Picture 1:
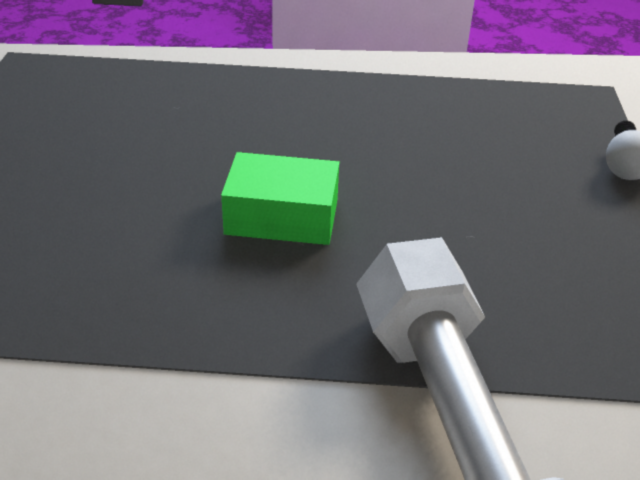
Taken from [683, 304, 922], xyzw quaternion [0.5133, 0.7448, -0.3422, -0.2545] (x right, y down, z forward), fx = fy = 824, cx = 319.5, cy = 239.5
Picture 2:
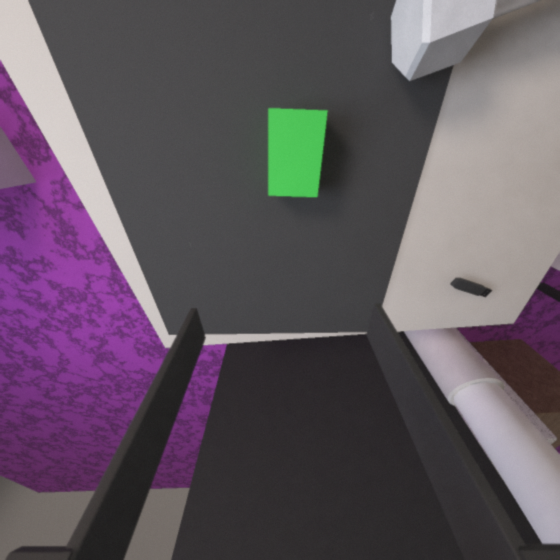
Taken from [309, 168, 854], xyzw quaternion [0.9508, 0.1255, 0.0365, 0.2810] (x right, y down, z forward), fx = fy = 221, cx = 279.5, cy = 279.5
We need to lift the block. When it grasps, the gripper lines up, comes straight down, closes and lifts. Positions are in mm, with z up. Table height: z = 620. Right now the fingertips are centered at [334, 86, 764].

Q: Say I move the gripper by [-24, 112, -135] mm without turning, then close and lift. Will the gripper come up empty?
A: Yes.

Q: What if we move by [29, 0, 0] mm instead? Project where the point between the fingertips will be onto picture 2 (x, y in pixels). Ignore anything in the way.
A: [334, 330]

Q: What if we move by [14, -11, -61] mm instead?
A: [297, 281]
